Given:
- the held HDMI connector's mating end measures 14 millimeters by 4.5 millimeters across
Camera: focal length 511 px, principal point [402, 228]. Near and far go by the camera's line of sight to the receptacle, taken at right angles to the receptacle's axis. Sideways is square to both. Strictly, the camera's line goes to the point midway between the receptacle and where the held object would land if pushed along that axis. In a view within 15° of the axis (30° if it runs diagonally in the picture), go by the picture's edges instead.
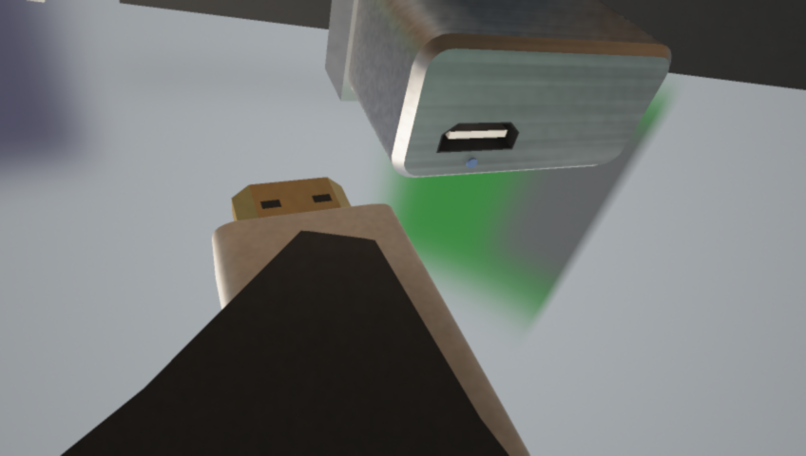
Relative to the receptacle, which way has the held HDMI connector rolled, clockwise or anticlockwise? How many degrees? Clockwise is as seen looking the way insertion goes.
Anticlockwise, 1°
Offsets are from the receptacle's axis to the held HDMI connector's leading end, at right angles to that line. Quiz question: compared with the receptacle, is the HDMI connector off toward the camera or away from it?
Toward it
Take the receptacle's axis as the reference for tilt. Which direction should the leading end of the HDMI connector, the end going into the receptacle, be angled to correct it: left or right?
right
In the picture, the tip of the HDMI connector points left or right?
left
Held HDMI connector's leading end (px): [288, 193]
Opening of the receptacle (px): [480, 137]
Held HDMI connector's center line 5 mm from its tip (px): [297, 219]
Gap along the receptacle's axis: 12.3 mm
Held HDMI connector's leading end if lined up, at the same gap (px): [514, 182]
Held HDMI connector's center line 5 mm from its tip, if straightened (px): [296, 219]
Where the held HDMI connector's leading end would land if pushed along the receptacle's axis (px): [271, 138]
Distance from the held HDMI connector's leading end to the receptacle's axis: 35.0 mm
